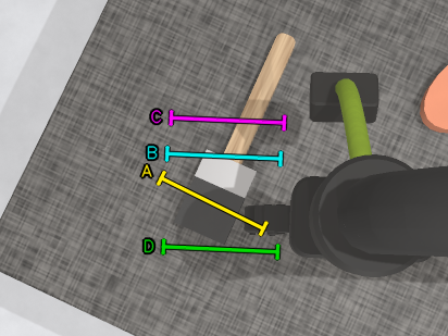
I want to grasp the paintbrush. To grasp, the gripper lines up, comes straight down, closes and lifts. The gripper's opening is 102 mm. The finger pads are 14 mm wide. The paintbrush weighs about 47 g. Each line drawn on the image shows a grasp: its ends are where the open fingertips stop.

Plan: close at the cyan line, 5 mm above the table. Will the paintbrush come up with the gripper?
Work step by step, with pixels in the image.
Open fingertips: [167, 153] and [280, 158]
Way in: clear.
The fingers overlap it by 8 mm from their tips.
Width at the pads: 40 mm
Once gripped, the pads press on it about 15° from head-on.
Weight: about 47 g
Center of mass: [234, 156], 8 mm horizontally from the middle of where it's gripped
The pads can hold that.
Answer: Yes.
